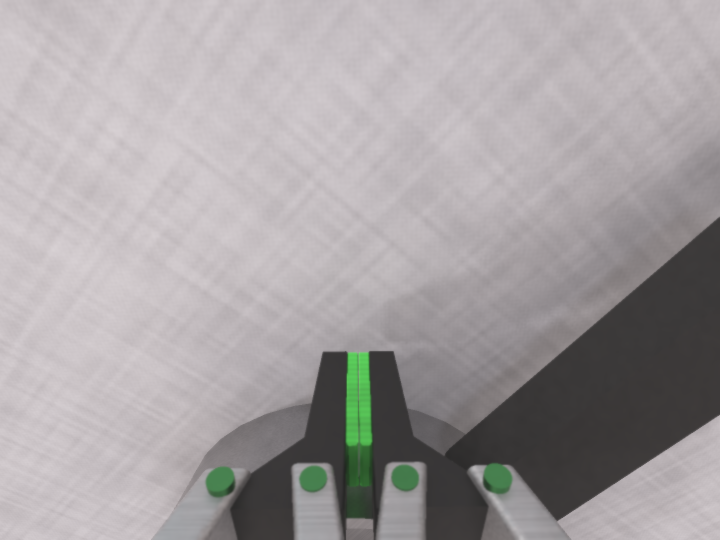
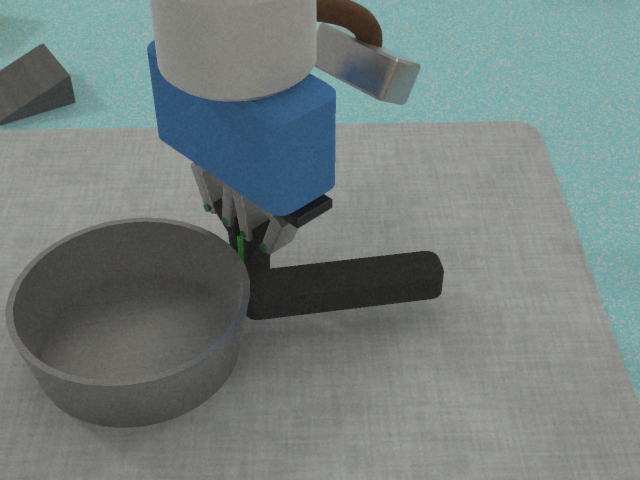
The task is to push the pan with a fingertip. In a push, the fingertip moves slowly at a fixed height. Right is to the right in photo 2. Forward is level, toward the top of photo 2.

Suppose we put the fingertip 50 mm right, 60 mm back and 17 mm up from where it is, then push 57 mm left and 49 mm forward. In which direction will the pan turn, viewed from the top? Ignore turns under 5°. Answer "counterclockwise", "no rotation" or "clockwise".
counterclockwise
